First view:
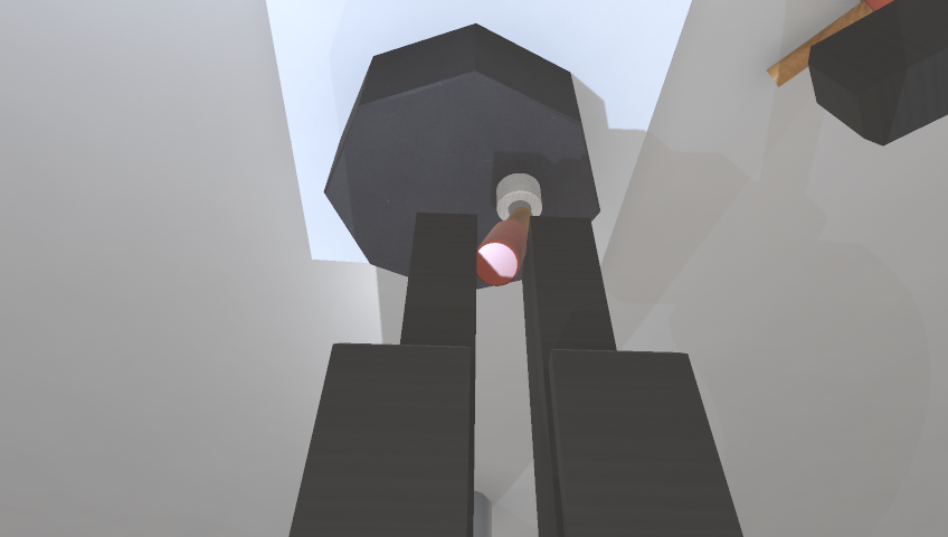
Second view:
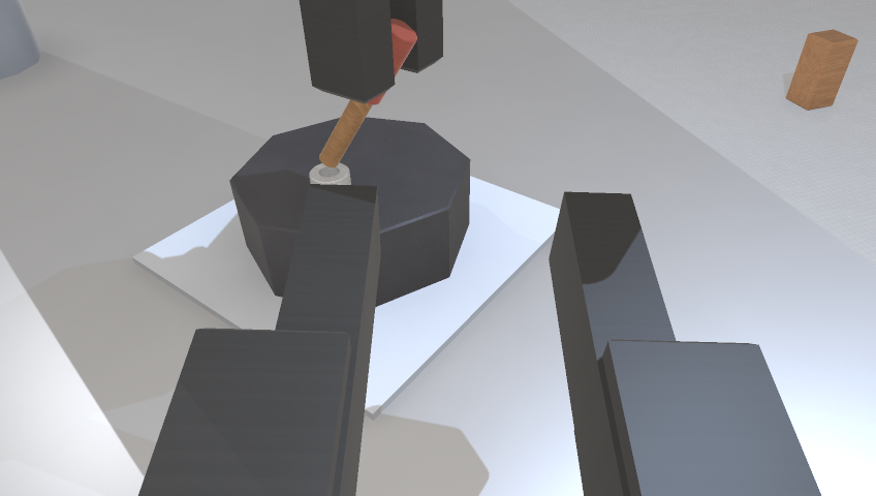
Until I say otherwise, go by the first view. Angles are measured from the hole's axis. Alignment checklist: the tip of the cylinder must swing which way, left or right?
left
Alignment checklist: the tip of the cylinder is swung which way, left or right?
right
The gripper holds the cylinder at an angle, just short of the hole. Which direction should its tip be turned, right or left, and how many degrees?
Left, 6 degrees
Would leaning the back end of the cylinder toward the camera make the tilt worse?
Yes
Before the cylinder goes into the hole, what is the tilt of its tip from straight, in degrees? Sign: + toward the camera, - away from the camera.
-31°
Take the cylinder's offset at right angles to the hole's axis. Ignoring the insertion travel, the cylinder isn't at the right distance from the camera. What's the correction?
Move it farther from the camera.
